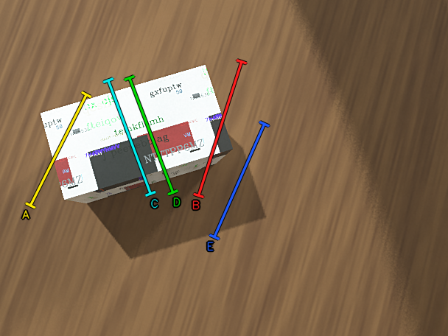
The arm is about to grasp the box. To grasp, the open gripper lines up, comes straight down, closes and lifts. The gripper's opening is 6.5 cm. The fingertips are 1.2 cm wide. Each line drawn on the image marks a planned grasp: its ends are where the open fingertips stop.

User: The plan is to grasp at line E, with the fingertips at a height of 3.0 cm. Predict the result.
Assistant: The fingers miss it, and close on air.
